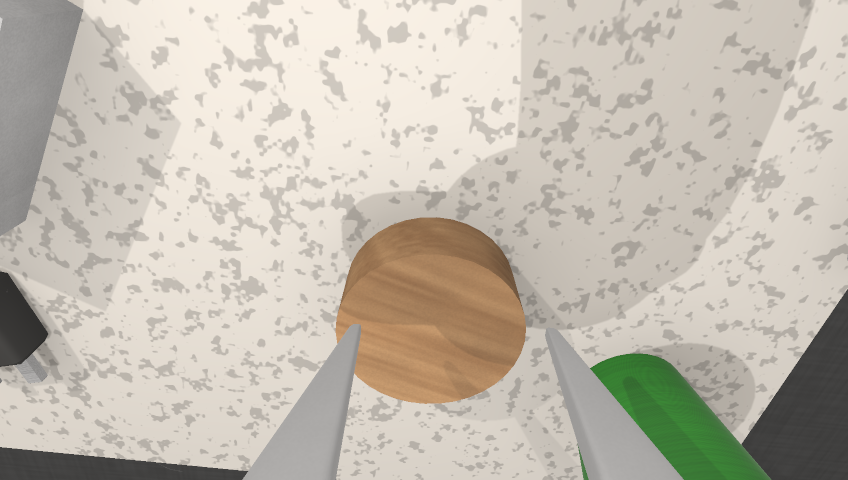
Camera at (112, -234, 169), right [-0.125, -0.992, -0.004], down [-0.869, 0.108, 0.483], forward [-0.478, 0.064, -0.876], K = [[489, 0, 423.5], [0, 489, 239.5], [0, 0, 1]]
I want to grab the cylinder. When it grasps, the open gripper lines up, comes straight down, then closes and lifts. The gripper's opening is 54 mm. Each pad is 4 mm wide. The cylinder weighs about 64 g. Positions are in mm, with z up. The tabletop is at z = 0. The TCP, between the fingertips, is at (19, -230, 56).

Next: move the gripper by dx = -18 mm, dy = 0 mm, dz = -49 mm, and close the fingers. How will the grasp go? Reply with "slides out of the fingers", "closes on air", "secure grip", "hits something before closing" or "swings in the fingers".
hits something before closing

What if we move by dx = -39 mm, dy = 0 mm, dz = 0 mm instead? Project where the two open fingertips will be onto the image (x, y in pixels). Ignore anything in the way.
(383, 421) and (546, 424)

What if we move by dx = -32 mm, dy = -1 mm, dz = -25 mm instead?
(388, 352) and (535, 354)
